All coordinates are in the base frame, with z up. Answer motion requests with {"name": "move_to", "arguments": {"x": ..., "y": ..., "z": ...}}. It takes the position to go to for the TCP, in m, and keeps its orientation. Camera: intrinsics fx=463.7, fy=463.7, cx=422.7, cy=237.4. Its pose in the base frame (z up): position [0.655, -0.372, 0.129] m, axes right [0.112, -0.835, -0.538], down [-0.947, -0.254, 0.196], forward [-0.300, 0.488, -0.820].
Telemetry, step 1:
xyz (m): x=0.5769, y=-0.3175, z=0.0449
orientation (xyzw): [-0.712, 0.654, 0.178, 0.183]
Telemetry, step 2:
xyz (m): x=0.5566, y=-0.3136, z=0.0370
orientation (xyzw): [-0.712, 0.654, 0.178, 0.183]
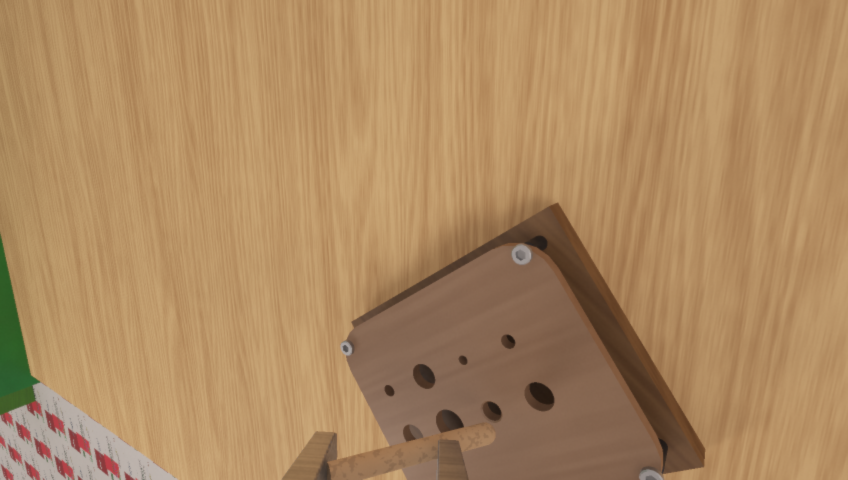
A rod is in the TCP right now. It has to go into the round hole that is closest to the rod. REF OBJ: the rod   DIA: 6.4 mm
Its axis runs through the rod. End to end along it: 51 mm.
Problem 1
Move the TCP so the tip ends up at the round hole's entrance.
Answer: {"name": "move_to", "arguments": {"x": 0.5559, "y": -0.3088, "z": 0.0280}}
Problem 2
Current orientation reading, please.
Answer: [-0.712, 0.654, 0.178, 0.183]
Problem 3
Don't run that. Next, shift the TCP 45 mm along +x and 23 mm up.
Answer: {"name": "move_to", "arguments": {"x": 0.6016, "y": -0.3136, "z": 0.0600}}
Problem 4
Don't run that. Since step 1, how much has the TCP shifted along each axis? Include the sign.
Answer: x=-0.0203, y=0.0039, z=-0.0079
